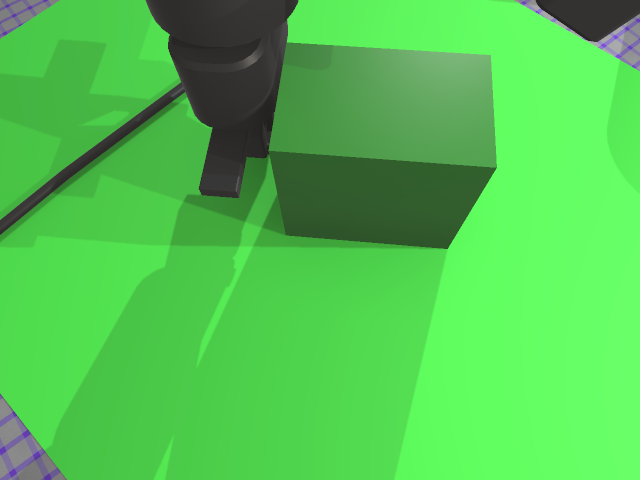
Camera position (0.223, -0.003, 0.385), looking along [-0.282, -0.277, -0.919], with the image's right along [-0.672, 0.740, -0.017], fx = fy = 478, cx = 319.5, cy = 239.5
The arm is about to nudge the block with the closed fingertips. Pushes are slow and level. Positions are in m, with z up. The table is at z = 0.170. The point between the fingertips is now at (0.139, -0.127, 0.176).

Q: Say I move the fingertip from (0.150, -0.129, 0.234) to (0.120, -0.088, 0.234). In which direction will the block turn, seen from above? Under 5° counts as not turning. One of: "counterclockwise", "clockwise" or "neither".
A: clockwise
